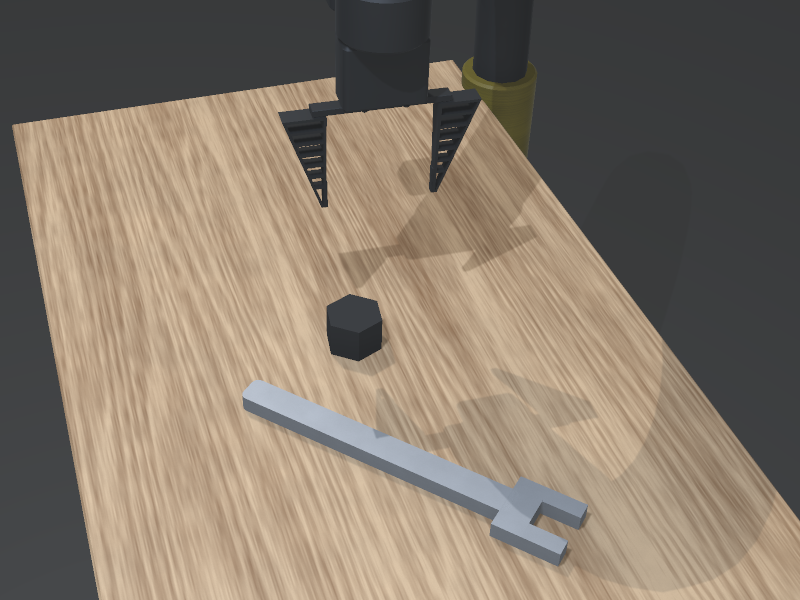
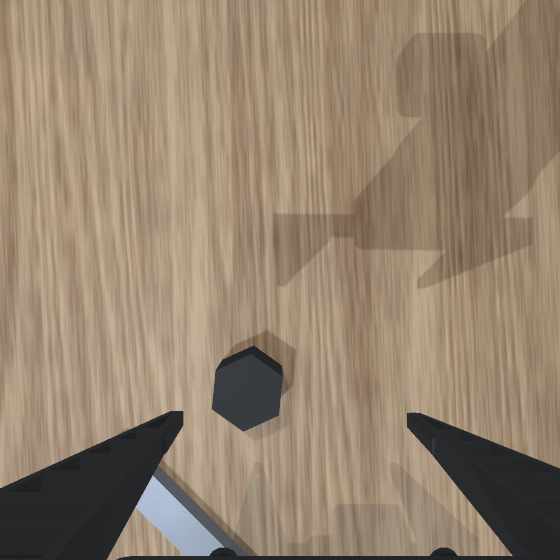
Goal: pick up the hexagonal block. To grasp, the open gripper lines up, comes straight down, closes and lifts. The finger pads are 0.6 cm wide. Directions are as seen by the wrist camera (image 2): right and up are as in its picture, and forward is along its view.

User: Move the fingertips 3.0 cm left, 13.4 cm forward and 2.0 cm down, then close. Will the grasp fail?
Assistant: No
